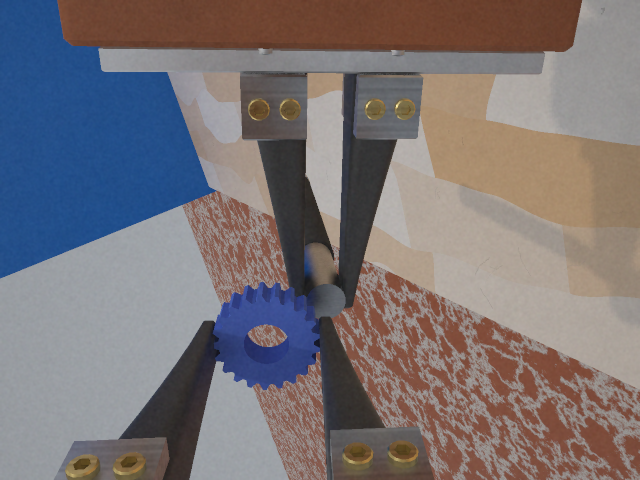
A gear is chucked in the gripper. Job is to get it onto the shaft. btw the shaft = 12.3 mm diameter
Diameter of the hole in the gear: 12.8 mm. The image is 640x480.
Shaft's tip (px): (325, 301)
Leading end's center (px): (268, 328)
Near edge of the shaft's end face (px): (323, 284)
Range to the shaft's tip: 18.0 cm
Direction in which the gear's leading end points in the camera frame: [-0.05, -0.37, 0.93]
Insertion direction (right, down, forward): [-0.13, -0.36, 0.92]
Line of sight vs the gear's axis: 30°
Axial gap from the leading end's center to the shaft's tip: 7.7 mm
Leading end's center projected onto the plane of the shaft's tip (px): (267, 316)
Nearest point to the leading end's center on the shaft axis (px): (328, 313)
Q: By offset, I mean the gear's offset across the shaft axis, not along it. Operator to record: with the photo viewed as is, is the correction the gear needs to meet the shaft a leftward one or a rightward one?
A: Rightward
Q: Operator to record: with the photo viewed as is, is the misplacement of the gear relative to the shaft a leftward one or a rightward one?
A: Leftward
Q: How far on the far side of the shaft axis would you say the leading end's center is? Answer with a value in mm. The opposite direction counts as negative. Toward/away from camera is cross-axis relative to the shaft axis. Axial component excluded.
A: 1.7
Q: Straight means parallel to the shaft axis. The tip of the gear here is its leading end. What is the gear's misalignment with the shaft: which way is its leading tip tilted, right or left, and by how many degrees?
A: Right, 4 degrees
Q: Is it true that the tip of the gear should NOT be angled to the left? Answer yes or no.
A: no
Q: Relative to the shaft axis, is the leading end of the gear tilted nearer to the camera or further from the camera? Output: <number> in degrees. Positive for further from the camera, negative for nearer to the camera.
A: 1
